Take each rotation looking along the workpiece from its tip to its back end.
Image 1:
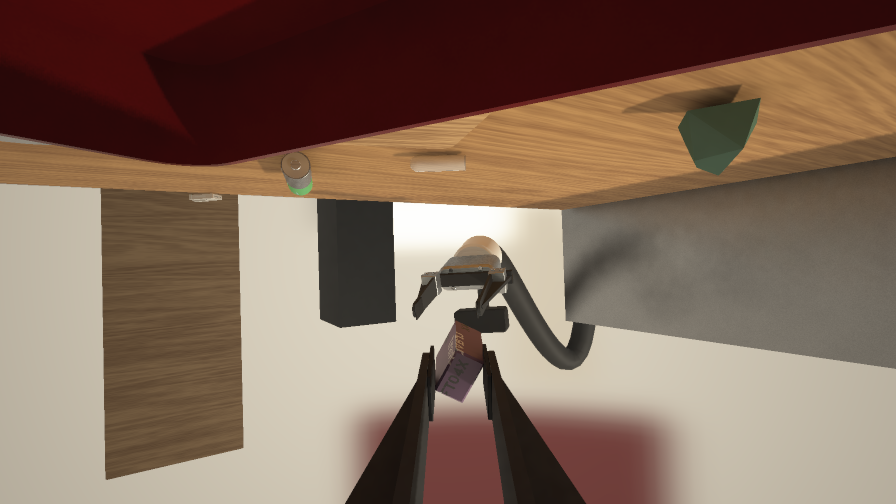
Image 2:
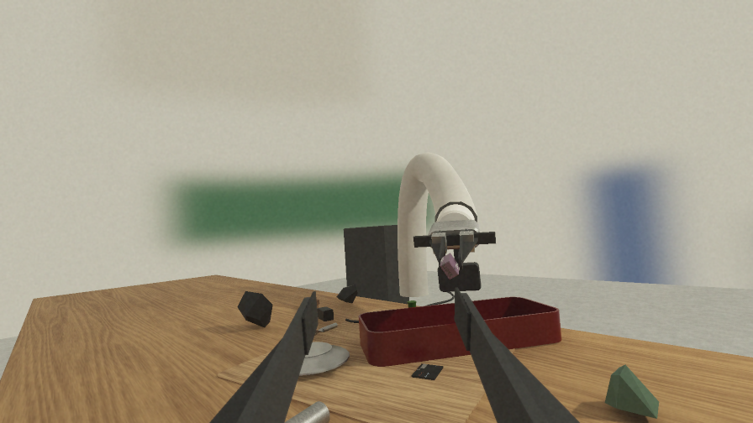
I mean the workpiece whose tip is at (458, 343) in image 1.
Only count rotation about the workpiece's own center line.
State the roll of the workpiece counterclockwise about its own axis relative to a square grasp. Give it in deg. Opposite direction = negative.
29
